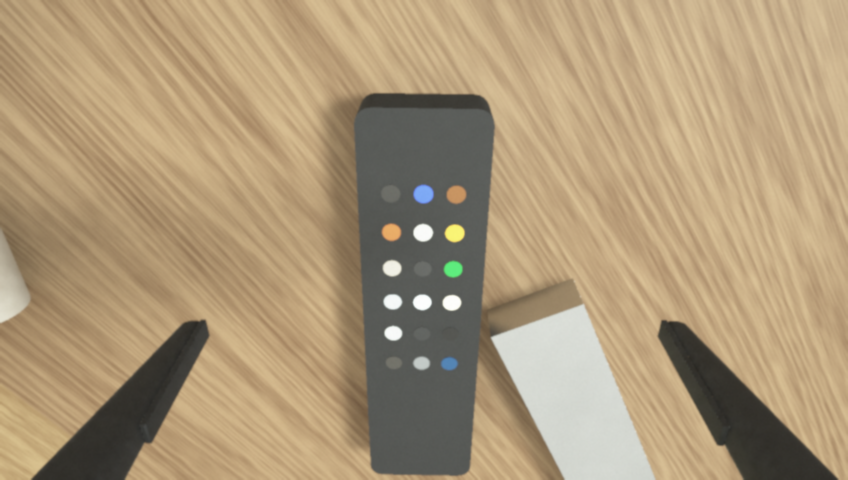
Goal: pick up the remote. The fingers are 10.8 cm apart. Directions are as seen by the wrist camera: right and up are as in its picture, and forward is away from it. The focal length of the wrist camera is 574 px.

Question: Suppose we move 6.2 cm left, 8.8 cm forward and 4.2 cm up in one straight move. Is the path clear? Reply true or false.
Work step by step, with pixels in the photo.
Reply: Path of the gripper's tip: (432, 327) to (271, 185)
Height above the table: 10.1 cm to 0.5 cm
After 9.9 cm, a finger hits the remote at (435, 204).
Answer: false
